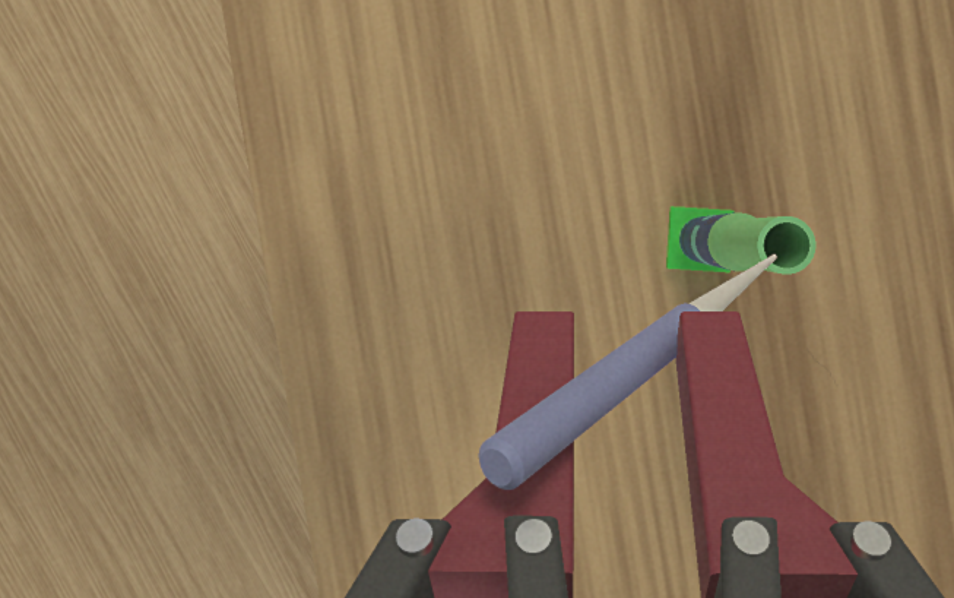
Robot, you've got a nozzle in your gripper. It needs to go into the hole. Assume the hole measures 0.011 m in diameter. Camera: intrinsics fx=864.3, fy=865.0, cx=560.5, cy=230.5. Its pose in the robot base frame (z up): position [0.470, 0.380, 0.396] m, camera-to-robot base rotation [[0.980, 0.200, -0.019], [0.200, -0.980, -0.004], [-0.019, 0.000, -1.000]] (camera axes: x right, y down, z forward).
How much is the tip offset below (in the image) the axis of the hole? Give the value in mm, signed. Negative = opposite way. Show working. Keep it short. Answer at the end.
Tip at (774, 257), hole at (786, 245)
Gap along the axis ≈ 12.7 mm
Pushed straight in, it lands at (762, 255)
Its miss has a component of 10.2 px down in the image
Scale that way ≈ 4.17 px/mm
Offset = 10.2 / 4.17 = 2.4 mm
Answer: +2.4

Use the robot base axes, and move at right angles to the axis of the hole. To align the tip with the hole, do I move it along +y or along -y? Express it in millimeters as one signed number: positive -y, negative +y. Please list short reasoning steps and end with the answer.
Move right ≈ 5.8 mm, along [0.98, 0.20, 0.00]
Move down in the image ≈ -2.4 mm, along [0.20, -0.98, 0.00]
y: 5.8 × 0.2 + -2.4 × -0.98 = 3.5 mm
Answer: -3.5

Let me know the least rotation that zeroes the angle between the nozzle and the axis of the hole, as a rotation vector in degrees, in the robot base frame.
[-20, 28, 0]

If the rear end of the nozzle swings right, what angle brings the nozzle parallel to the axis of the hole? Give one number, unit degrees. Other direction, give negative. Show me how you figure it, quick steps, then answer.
Tip at (774, 257)
50 mm back along its center line: (682, 326)
If it were straight, that would be at (842, 265)
The difference has a component of 149.4 px left
At about 5.82 px/mm, that's 149.4 / 5.82 = 25.7 mm
Its rear end leans asin(25.7 / 50) = 31° that way, so its tip points right
Answer: +31

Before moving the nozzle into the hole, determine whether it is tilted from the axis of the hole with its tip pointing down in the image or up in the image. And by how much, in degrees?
up, 13°

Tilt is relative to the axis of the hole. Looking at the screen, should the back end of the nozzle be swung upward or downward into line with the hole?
upward

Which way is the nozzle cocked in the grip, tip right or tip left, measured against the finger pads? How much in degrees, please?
right, 31°

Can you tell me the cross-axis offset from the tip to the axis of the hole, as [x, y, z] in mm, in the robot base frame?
[5.2, 3.6, 0.0]

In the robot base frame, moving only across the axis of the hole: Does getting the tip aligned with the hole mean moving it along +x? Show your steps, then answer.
Move right ≈ 5.8 mm, along [0.98, 0.20, 0.00]
Move down in the image ≈ -2.4 mm, along [0.20, -0.98, 0.00]
x: 5.8 × 0.98 + -2.4 × 0.2 = 5.2 mm
Answer: yes

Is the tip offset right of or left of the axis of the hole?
left

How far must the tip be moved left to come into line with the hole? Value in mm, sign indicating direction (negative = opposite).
-5.8

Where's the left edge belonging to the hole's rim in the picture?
(763, 245)

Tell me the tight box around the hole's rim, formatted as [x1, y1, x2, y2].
[763, 222, 809, 268]

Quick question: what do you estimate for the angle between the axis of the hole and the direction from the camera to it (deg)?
14°
